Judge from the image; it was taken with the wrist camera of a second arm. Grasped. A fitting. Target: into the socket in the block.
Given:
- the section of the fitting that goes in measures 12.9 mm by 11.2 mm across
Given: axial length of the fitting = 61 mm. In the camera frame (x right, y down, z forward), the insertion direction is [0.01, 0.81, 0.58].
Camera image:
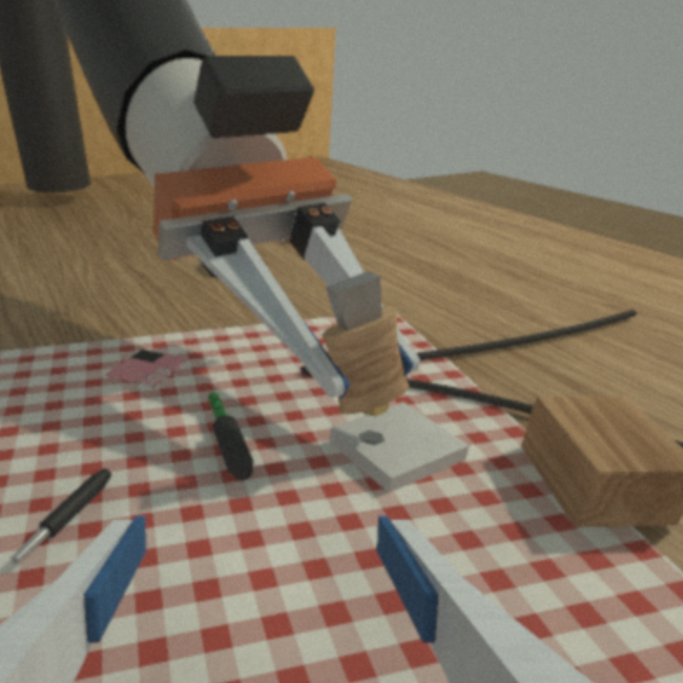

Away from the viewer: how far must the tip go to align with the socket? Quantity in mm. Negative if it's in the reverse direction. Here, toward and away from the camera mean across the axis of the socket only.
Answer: -3
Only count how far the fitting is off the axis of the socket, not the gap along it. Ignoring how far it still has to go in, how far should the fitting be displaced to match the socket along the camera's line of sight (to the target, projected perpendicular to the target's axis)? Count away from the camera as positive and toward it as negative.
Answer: -3 mm
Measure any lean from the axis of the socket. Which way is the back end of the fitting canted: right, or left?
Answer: It's canted left.
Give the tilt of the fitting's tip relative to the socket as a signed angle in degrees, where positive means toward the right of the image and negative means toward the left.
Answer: +15°
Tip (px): (375, 409)
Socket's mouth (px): (371, 437)
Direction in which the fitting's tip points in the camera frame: [0.26, 0.81, 0.52]
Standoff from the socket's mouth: 14 mm
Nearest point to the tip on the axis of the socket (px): (374, 412)
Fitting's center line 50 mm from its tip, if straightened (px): (389, 306)
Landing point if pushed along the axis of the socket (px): (372, 434)
